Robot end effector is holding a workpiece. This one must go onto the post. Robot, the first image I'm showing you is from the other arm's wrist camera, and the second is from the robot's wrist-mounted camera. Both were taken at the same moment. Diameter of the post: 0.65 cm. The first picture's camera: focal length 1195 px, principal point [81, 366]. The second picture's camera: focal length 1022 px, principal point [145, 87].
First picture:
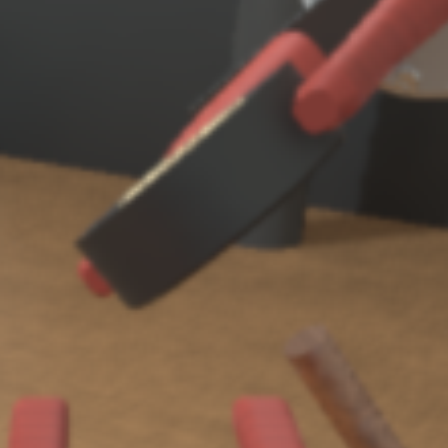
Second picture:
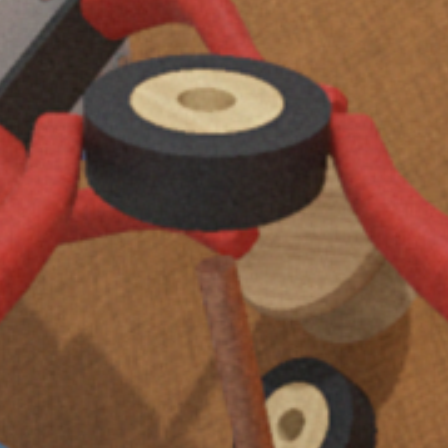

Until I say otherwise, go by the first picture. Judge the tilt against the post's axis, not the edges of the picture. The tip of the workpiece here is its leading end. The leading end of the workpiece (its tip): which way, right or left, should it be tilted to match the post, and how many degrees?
Left, 6°

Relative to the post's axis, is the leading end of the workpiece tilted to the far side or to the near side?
Near side

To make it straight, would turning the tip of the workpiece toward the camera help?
No

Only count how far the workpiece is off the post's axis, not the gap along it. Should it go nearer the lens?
Yes

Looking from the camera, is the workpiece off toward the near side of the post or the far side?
Far side
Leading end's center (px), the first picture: [236, 223]
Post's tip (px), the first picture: [304, 340]
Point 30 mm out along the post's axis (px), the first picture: [183, 158]
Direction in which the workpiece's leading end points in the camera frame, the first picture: [0.65, 0.75, 0.11]
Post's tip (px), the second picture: [215, 264]
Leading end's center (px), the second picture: [204, 171]
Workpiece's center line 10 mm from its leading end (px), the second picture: [206, 111]
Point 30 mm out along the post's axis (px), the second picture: [176, 86]
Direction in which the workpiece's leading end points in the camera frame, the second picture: [0.00, 0.92, 0.40]
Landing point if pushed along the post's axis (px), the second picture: [226, 275]
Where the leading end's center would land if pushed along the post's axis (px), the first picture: [303, 323]
